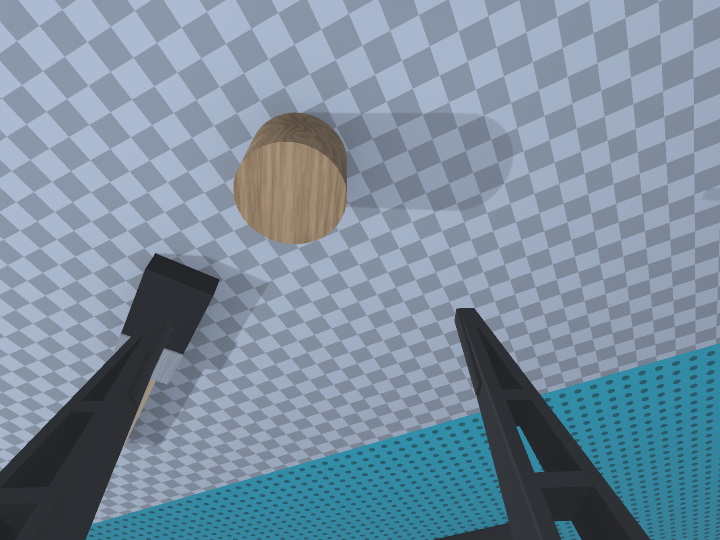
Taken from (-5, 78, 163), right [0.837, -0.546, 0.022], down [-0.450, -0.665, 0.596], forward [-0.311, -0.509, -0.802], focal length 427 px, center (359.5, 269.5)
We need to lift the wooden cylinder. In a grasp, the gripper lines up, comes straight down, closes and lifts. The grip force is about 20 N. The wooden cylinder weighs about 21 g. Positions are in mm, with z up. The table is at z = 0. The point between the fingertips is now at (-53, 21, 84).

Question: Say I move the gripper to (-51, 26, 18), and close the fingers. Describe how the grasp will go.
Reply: It's held firmly, and lifts cleanly.

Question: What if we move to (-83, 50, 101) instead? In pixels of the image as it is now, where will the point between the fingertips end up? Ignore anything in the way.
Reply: (107, 348)

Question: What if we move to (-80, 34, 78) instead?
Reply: (206, 315)

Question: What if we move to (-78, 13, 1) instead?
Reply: (293, 223)

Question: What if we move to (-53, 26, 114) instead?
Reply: (289, 414)
